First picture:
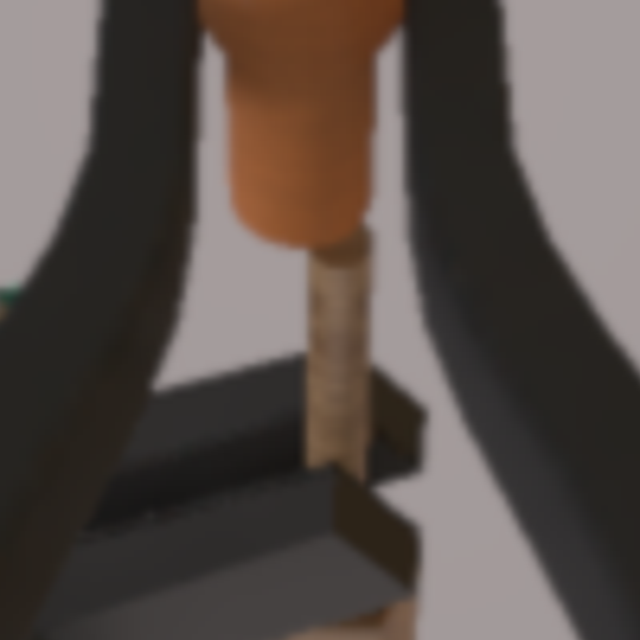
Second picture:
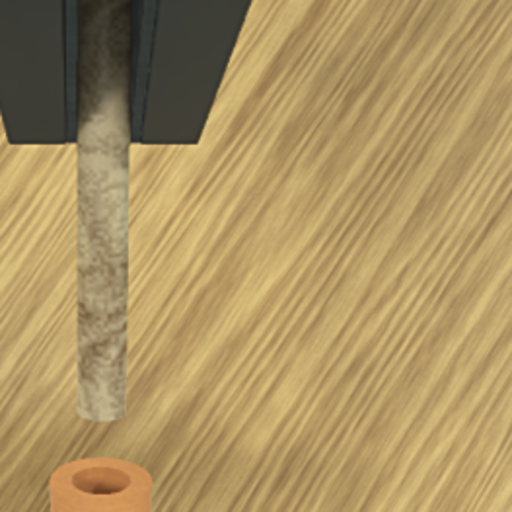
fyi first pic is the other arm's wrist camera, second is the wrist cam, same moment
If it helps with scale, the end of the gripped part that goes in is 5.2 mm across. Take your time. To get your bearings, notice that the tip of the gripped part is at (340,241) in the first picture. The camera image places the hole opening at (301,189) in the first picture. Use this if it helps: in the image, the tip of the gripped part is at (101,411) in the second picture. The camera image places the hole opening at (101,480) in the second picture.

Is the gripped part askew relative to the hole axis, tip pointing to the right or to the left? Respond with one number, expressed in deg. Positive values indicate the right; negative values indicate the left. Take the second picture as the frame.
0.0

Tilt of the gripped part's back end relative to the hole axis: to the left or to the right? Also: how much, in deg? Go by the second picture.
0.0°
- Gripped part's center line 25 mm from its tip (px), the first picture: (336,414)
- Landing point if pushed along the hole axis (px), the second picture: (101,467)
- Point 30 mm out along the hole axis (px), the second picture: (102,194)
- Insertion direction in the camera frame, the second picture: [0.00, 0.97, 0.26]

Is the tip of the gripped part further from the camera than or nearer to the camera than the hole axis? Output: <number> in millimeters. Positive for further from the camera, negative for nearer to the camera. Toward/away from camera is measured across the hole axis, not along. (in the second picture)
3.0

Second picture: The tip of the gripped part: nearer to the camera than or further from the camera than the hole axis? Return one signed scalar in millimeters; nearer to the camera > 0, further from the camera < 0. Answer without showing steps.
-3.0
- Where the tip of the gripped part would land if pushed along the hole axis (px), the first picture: (341,190)
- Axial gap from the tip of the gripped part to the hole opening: 6.4 mm
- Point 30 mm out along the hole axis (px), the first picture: (301,404)
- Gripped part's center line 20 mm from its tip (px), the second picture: (102,223)
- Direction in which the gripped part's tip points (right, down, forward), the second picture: [0.00, 0.97, 0.26]
